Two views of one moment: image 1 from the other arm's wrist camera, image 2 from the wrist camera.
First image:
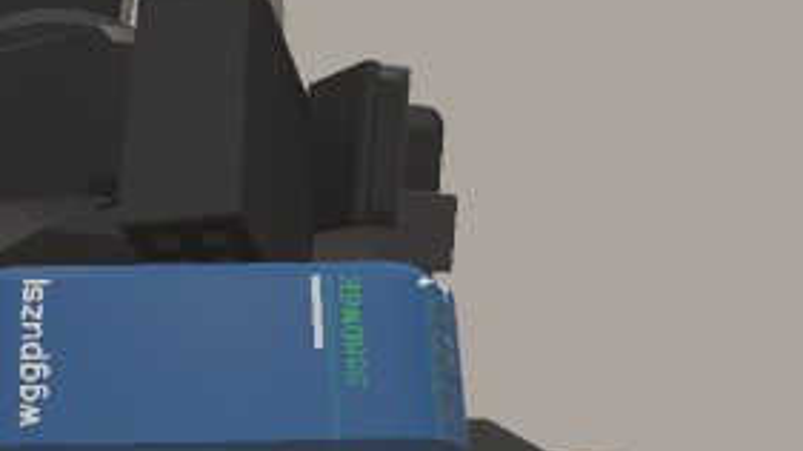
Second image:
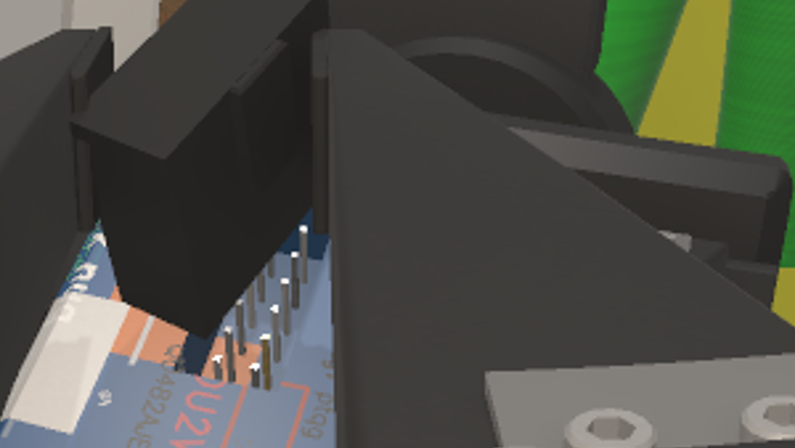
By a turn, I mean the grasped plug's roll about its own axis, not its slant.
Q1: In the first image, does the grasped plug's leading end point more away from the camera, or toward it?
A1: Toward
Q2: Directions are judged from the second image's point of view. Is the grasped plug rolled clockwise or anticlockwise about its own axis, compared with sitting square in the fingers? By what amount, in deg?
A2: Clockwise, 31 degrees
